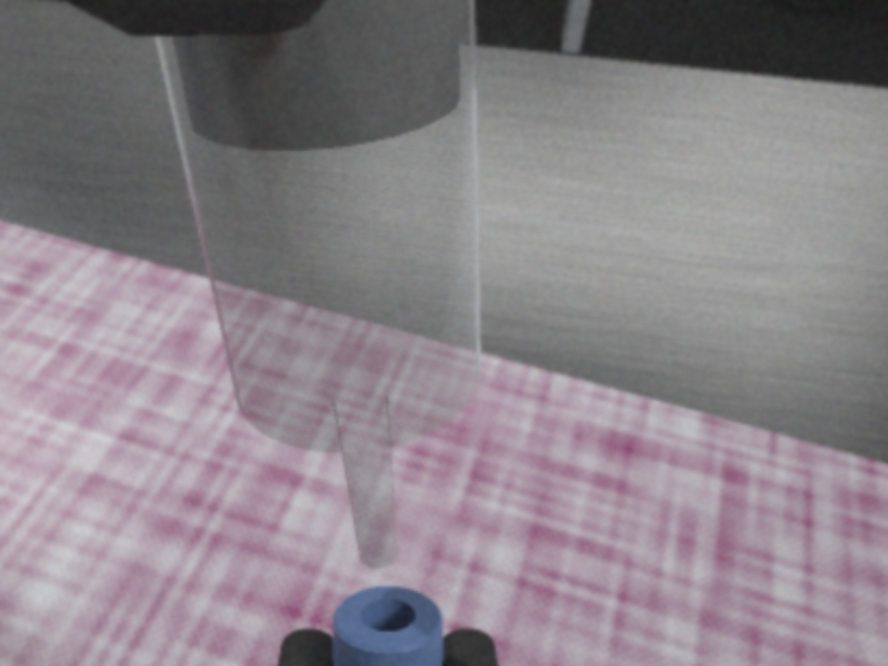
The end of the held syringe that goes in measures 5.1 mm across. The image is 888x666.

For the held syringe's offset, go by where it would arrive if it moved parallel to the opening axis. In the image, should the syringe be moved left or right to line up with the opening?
Right

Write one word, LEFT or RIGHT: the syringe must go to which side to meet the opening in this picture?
RIGHT

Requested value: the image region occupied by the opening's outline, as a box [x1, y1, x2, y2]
[360, 598, 415, 631]

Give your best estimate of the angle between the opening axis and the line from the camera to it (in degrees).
55

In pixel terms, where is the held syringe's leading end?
(378, 554)

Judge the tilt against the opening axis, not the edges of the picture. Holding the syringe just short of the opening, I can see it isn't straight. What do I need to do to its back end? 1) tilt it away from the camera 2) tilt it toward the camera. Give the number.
1

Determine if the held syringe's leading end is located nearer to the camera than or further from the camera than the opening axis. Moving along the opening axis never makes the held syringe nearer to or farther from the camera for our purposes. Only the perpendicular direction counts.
further

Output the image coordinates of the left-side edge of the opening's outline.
(360, 614)

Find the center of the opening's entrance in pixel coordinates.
(387, 614)

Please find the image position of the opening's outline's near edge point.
(388, 631)

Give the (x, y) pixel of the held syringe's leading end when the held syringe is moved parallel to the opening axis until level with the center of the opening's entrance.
(378, 589)

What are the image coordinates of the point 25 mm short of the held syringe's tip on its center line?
(355, 356)

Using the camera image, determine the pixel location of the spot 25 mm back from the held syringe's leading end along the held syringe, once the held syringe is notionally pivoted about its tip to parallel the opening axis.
(377, 325)

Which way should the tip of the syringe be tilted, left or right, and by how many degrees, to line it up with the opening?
Left, 4 degrees

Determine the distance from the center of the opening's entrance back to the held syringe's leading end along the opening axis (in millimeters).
4.3
